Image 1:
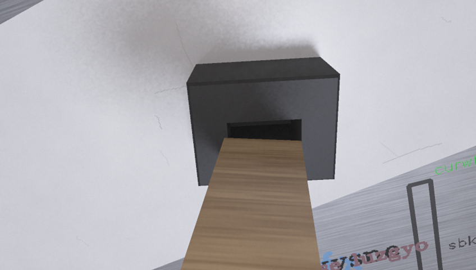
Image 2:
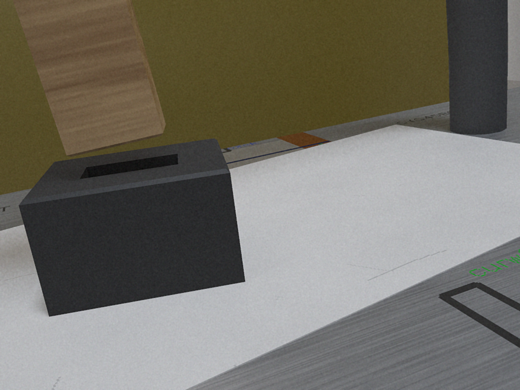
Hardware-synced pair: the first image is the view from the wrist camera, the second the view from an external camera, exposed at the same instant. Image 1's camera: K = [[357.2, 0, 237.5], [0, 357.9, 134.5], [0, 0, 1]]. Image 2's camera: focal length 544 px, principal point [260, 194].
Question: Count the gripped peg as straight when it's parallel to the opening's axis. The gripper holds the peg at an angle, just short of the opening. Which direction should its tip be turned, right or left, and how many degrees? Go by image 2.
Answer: Left, 6 degrees
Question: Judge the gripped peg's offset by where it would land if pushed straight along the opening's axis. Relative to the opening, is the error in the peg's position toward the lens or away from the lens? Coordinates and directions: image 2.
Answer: Toward the lens
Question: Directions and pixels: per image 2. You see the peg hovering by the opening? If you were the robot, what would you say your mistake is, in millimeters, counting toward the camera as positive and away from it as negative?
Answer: +4.1 mm
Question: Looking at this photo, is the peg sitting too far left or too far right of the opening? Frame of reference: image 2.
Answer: It's sitting too far left.
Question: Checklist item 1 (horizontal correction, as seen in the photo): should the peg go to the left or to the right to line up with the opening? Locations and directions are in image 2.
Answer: Right
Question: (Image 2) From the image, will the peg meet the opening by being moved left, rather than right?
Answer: No
